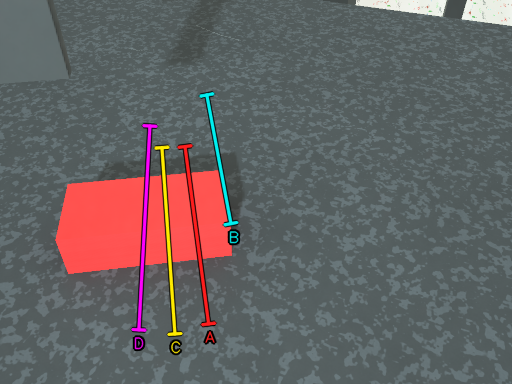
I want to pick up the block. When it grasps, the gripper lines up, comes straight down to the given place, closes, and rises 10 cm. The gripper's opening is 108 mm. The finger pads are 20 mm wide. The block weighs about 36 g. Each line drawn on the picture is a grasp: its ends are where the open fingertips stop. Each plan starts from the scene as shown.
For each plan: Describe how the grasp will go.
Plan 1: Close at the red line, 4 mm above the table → It's held firmly, and lifts cleanly.
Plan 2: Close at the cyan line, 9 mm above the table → A finger hits the block on the way in.
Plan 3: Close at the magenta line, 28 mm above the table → The fingers miss it, and close on air.
